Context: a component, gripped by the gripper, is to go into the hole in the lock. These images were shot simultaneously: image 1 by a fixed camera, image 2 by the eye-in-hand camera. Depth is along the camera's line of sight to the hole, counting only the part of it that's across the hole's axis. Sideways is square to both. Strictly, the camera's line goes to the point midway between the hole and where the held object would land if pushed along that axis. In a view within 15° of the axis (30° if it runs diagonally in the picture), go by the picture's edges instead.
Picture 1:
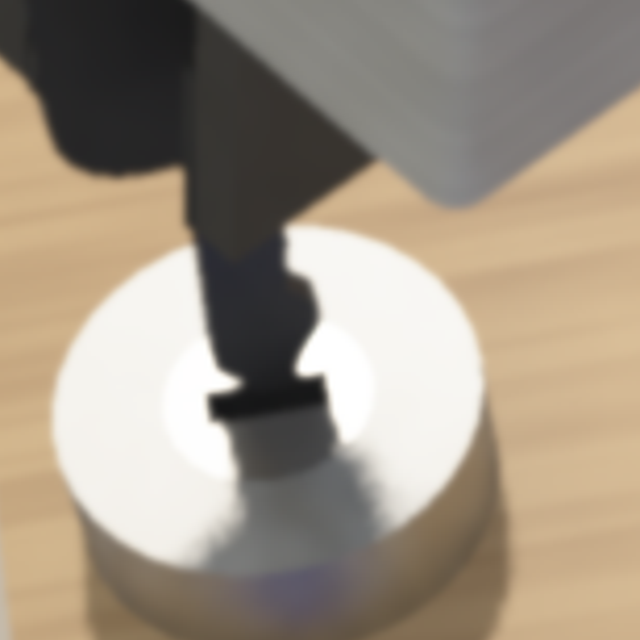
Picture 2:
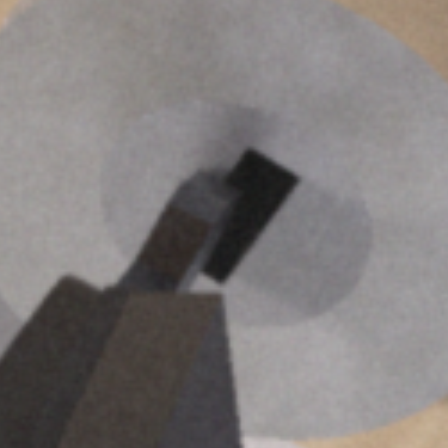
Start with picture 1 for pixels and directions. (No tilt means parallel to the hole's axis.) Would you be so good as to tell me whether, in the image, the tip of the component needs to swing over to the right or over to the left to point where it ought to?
It needs to swing 4.7° over to the right.
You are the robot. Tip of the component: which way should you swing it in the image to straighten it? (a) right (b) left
a
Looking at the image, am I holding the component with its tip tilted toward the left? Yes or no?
Yes
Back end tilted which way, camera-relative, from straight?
Away from the camera.
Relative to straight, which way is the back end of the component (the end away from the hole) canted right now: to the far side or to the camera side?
Far side
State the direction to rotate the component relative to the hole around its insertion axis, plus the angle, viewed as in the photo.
clockwise, 7.7°
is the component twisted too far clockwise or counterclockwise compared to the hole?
counterclockwise
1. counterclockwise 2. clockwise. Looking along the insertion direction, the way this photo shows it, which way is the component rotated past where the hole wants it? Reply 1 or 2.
1
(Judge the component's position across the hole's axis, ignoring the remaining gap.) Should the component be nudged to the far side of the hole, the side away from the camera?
No
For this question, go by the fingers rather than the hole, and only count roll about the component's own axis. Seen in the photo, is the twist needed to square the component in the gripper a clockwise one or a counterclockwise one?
It's a counterclockwise twist.
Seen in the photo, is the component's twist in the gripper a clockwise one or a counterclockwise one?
It's a clockwise twist.
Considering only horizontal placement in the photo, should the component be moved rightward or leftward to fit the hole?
It should be moved leftward.
